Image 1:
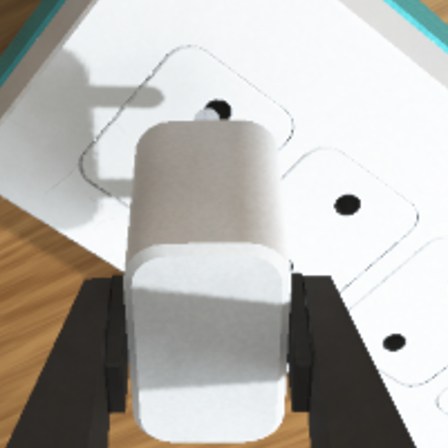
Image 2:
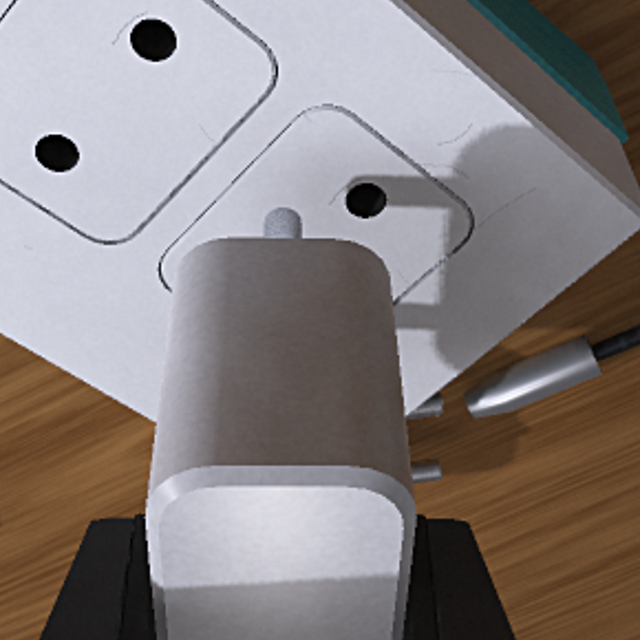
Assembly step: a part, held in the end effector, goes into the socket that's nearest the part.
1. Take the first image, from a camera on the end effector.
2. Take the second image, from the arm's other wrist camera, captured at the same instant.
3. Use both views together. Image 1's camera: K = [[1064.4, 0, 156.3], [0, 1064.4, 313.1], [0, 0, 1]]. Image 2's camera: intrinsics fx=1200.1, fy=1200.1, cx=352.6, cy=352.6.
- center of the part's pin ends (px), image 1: (206, 165)
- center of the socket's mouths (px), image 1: (184, 147)
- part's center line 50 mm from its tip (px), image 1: (207, 353)
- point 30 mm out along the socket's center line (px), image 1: (182, 244)
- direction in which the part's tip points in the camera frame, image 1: [0.03, -0.64, 0.76]
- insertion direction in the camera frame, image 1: [0.03, -0.64, 0.76]
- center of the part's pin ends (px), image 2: (282, 285)
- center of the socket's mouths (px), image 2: (314, 248)
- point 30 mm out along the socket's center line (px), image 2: (319, 410)
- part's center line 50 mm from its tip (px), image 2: (280, 618)
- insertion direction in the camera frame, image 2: [-0.04, -0.64, 0.76]
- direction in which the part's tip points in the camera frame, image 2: [-0.04, -0.64, 0.76]
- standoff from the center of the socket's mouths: 7 mm
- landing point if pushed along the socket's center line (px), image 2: (282, 252)
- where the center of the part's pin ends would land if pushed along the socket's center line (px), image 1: (206, 144)
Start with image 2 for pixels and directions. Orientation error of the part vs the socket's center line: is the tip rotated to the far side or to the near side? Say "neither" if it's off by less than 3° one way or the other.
neither
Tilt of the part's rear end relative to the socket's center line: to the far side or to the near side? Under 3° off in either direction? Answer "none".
none
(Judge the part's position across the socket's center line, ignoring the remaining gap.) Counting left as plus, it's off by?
4 mm
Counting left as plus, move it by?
-4 mm
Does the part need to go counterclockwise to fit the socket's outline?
No
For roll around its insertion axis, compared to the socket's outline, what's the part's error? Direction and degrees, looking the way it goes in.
Counterclockwise 40°
